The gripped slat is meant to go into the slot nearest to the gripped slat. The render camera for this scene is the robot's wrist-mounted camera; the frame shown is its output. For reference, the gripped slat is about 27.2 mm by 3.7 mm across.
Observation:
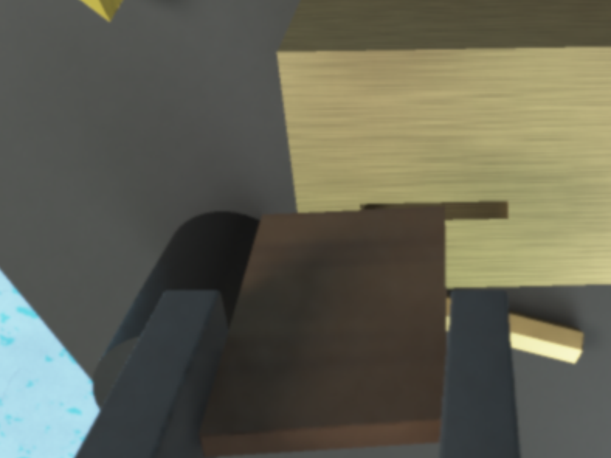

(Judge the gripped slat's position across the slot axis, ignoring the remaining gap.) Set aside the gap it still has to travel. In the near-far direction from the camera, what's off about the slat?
It's too near the camera.

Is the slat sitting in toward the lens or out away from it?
in

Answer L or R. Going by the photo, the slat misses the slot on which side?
L

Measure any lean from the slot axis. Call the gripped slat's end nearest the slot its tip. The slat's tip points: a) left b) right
a

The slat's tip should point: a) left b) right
b
